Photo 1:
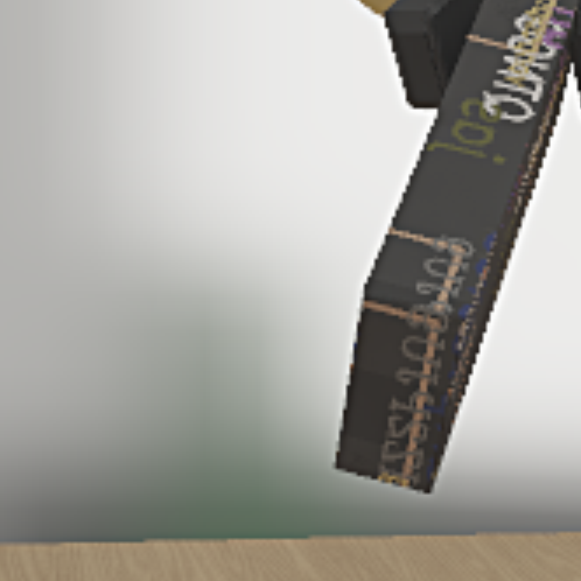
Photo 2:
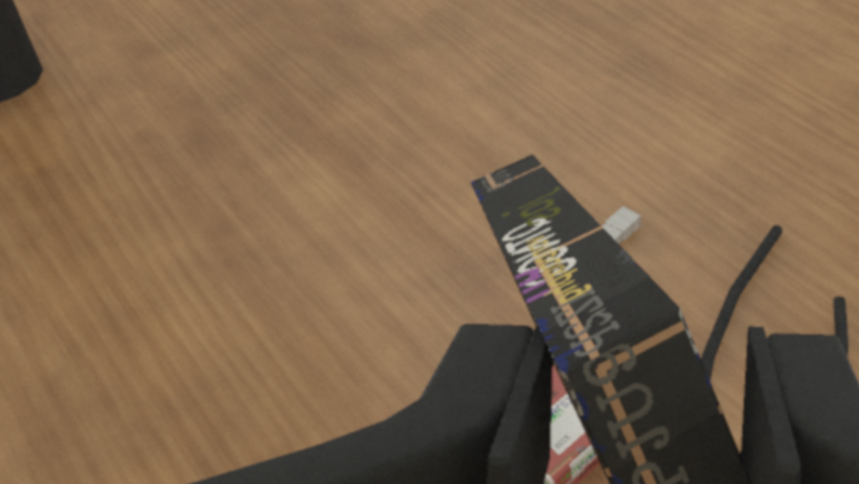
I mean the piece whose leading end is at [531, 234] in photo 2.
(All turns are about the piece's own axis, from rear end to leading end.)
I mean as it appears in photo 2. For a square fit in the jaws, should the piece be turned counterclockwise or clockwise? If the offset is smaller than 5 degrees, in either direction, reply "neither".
Clockwise
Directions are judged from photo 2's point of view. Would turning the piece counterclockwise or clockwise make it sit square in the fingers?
Clockwise
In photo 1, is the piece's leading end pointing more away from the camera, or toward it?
Toward
